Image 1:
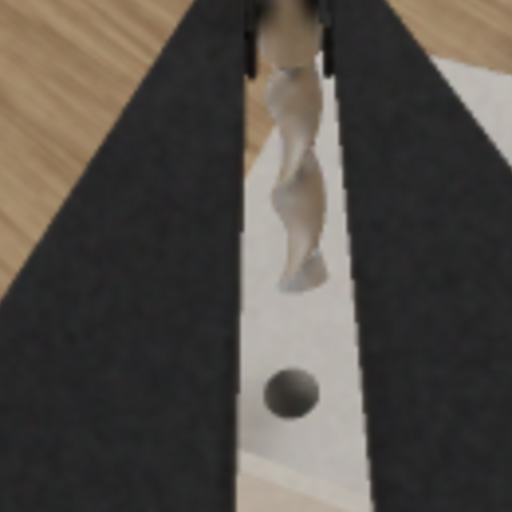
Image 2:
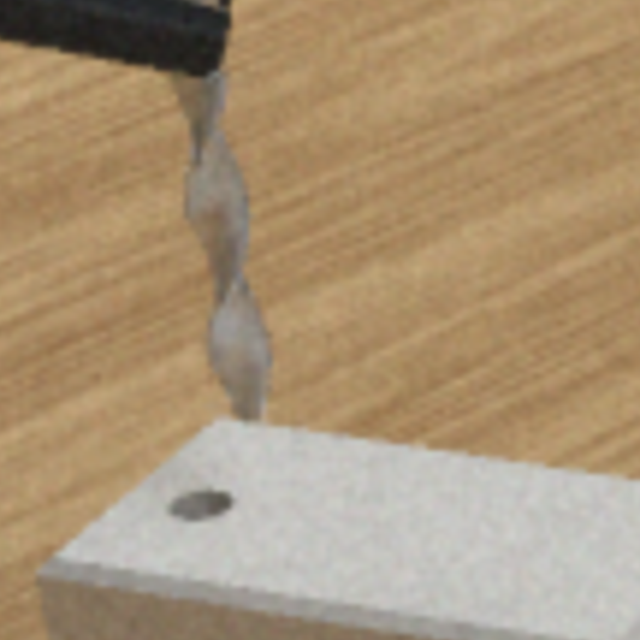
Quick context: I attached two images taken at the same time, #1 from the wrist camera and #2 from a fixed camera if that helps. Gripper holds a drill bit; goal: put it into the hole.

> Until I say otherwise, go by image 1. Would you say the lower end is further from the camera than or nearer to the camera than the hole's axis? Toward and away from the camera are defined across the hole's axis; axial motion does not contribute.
further
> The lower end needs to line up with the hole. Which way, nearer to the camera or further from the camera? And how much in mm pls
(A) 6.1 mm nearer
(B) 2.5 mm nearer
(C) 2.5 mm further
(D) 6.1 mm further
A
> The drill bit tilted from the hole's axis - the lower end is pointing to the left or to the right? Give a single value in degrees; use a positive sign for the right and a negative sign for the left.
-5
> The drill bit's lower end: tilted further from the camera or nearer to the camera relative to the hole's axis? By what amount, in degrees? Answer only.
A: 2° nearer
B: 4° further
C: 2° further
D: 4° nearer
A
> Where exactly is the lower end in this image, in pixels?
[302, 282]
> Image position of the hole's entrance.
[291, 393]
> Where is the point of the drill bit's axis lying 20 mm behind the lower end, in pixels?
[295, 160]
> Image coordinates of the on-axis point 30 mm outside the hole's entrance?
[258, 228]
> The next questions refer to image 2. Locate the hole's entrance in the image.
[201, 505]
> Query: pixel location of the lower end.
[247, 409]
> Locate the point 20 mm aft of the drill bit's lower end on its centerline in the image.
[219, 226]
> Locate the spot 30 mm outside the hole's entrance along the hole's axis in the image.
[147, 224]
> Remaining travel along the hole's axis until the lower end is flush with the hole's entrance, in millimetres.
11.3 mm
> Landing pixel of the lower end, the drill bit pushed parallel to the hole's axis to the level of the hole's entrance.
[266, 513]
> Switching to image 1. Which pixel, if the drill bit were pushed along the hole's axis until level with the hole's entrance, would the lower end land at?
[313, 340]
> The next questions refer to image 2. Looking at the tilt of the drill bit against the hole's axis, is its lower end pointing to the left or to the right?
left
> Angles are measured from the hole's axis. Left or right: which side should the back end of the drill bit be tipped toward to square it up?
Left
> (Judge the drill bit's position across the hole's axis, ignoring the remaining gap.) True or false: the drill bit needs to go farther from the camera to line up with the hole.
True
